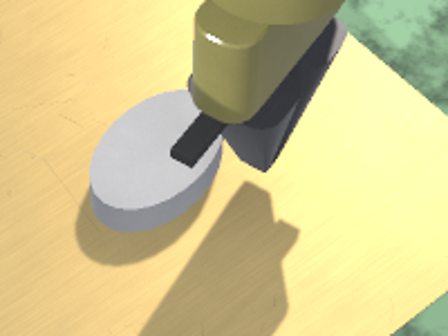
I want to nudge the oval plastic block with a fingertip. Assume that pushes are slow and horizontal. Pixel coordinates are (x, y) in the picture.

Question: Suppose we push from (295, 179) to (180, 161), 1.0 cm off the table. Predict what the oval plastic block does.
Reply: It slides along with almost no turn.
